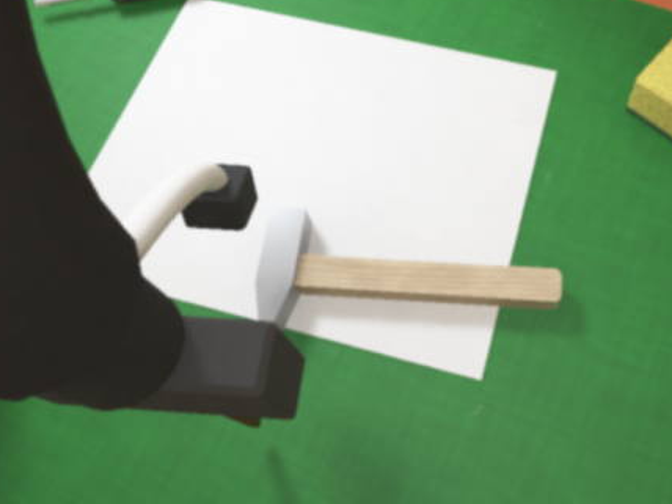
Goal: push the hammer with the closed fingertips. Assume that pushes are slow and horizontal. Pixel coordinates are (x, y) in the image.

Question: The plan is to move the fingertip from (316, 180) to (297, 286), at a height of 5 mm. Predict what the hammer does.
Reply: It slides along with almost no turn.
